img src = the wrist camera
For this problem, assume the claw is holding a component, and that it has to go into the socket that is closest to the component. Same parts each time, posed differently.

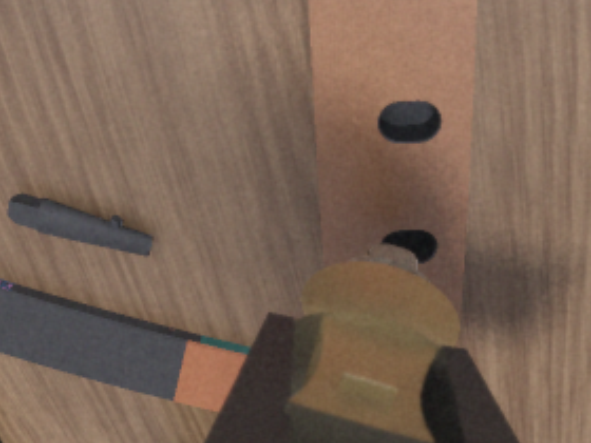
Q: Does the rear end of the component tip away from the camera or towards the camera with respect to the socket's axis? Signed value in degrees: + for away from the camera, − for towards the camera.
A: -21

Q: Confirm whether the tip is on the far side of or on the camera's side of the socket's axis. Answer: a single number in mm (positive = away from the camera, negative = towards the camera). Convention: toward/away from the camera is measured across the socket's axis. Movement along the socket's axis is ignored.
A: -3

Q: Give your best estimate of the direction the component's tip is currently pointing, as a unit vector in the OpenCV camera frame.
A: [0.08, -0.14, 0.99]

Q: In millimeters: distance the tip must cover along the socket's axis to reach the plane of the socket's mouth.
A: 9 mm

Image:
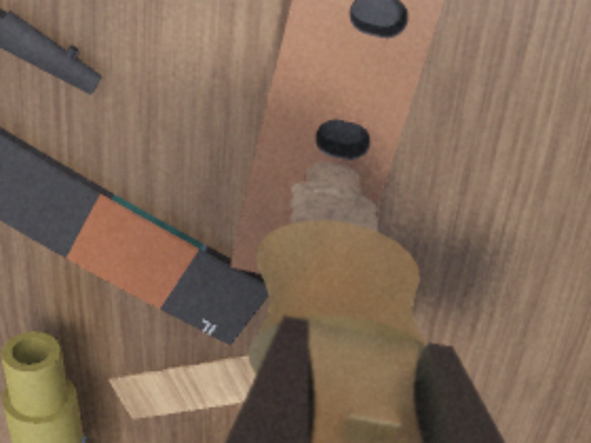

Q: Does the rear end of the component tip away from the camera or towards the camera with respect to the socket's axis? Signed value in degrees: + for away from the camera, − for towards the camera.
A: 0

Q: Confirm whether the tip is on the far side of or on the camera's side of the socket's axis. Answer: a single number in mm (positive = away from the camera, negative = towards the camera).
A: -3

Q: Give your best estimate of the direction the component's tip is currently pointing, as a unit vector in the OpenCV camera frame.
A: [-0.08, -0.44, 0.89]

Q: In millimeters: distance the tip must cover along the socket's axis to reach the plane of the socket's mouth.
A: 24 mm

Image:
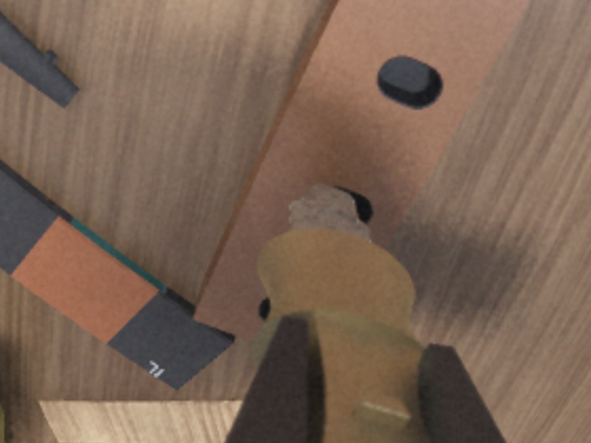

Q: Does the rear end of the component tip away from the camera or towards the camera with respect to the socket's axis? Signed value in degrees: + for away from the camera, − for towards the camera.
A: -6

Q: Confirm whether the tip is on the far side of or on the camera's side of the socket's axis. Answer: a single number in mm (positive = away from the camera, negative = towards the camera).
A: -2

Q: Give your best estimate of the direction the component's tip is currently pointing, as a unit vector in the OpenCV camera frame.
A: [-0.10, -0.36, 0.93]

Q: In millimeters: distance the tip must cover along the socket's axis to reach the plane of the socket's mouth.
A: 2 mm

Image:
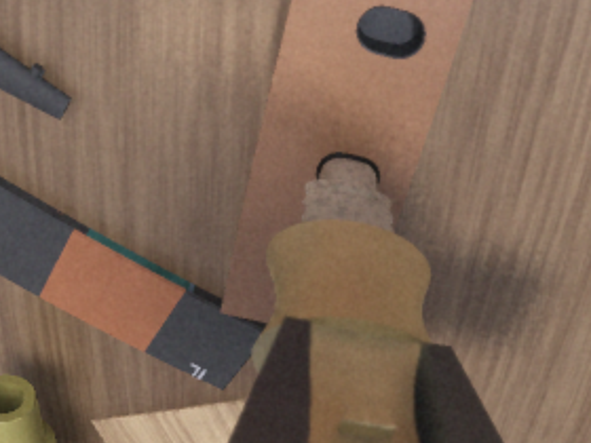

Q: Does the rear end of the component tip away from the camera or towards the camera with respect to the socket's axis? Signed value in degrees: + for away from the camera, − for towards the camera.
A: 0

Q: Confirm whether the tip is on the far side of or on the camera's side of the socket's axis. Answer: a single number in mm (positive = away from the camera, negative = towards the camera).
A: 0

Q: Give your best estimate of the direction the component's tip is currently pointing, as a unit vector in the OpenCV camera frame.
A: [-0.04, -0.46, 0.89]

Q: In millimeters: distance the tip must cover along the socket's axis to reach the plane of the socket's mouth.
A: 0 mm
